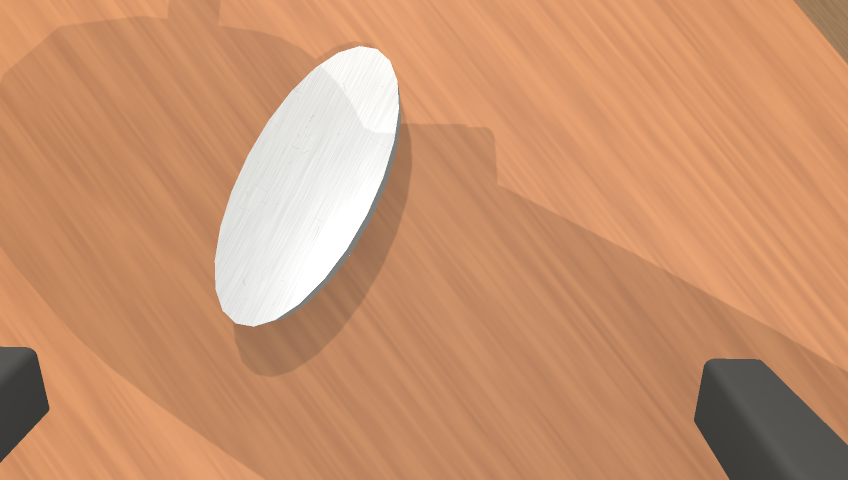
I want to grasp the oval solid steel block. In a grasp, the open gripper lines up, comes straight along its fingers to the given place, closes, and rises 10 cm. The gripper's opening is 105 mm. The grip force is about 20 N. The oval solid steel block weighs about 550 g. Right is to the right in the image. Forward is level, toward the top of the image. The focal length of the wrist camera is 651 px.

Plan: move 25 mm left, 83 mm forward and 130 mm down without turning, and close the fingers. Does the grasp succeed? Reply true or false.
false

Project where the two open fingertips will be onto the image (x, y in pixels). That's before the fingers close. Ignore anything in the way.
[194, 103] and [478, 106]
